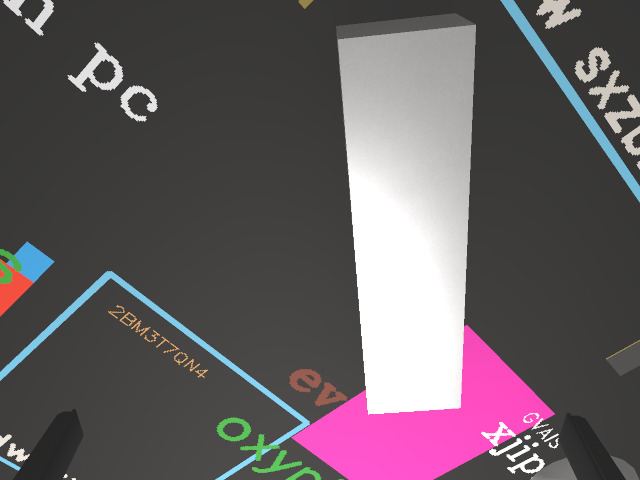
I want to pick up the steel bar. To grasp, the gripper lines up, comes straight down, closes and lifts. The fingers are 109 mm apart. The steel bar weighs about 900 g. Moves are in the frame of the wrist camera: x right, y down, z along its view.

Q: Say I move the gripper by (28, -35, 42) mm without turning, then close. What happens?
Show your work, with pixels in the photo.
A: Open fingertips: (233, 259) and (590, 262)
Their height above the table: 30 mm
Way in: clear.
Between the pads: nothing. They close 6 mm short of it.
Answer: The fingers miss it, and close on air.

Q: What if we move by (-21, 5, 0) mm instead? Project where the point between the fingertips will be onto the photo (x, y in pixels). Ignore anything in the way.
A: (226, 444)

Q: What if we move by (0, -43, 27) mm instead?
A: (320, 234)

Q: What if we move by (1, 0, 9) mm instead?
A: (324, 411)

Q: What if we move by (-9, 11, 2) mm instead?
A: (283, 468)

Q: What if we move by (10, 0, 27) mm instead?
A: (355, 390)

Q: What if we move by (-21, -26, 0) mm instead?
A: (228, 308)

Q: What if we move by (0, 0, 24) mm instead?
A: (320, 393)
